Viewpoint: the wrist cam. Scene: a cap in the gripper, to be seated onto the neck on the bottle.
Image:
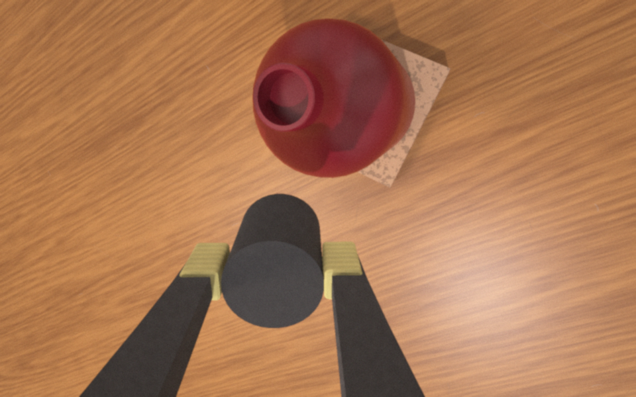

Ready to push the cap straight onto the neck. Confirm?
No. Tilt the cap's tail end 14° up in the image and 15° away from the camera, pivoting on its leading end. Shift the cap 37.4 mm up in the image and 12.9 mm toward the camera. Then slide it straight on.

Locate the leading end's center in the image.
(280,229)

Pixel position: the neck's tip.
(282,97)

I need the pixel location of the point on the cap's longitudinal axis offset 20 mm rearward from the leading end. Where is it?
(276,263)

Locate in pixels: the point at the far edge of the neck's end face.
(254,109)

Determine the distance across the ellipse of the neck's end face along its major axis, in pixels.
69

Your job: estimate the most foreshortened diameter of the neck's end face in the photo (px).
62

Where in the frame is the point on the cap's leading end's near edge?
(316,215)

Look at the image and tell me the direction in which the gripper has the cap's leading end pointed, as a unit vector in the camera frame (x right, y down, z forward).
[-0.03, -0.36, 0.93]

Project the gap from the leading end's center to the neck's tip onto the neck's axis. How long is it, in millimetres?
4.2 mm

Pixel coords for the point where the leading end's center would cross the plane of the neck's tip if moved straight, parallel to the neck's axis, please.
(286,225)

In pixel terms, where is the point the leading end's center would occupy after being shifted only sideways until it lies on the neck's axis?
(276,97)
